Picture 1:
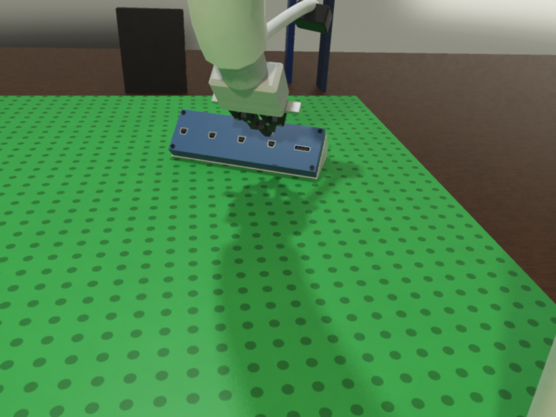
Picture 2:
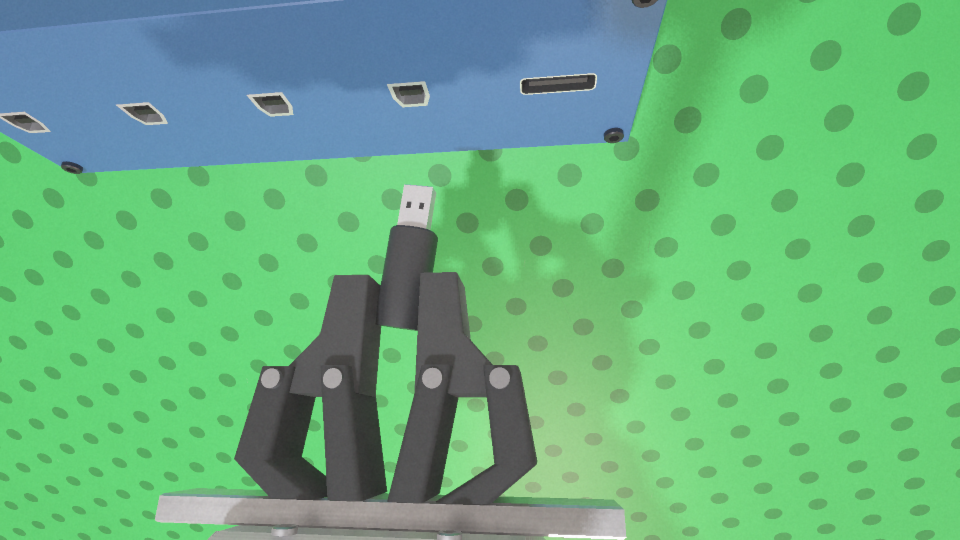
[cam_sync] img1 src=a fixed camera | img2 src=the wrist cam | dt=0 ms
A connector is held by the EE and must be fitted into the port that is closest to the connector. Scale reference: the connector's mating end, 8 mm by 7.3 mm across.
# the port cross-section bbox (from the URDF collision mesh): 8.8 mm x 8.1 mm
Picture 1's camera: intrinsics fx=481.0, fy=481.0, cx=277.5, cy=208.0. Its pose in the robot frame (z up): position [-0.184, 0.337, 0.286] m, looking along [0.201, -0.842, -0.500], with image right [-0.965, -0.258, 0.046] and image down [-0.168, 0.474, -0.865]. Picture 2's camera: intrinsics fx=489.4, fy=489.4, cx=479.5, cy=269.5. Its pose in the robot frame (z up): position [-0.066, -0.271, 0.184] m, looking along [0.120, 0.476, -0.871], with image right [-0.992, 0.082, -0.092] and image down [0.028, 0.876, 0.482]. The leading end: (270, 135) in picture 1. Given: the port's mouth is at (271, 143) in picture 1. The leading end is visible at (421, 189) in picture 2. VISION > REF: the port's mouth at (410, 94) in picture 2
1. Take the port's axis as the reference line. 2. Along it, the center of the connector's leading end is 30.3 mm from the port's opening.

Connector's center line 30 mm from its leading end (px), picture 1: (263, 126)
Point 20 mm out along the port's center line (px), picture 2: (406, 154)
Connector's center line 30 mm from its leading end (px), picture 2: (404, 297)
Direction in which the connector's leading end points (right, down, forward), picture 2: [0.14, -0.98, 0.17]
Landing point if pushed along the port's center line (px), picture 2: (427, 98)
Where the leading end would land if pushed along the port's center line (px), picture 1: (274, 145)
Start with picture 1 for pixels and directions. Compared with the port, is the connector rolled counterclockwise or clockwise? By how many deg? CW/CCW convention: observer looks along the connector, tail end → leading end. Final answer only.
0°
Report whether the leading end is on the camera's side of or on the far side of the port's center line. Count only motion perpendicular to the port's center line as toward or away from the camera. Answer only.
Camera's side
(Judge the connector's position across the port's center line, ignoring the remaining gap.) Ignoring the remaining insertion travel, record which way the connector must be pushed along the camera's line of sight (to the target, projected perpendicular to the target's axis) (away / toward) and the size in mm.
Away, 4.1 mm
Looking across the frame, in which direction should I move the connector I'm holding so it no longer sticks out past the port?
To the left.
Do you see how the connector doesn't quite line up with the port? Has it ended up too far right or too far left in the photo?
It's ended up too far right.
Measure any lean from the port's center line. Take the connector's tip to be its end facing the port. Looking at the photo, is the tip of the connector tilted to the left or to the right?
To the right.
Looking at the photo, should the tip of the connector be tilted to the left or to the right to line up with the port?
To the left.
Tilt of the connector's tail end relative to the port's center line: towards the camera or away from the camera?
Towards
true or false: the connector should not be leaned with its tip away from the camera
true
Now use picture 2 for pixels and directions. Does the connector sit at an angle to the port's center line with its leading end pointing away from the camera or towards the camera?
Towards
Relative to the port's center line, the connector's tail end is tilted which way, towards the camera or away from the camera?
Away
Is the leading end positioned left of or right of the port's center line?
Right
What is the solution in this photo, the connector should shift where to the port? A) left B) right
A
